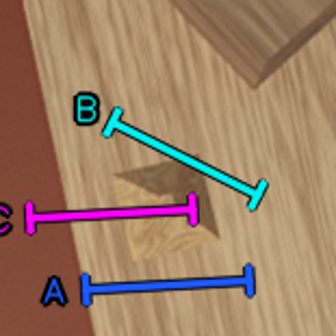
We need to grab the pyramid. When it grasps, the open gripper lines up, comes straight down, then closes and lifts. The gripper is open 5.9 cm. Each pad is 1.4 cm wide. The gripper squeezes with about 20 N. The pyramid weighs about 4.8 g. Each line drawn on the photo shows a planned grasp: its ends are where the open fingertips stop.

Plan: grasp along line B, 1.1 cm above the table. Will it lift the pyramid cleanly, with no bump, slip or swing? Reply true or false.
false
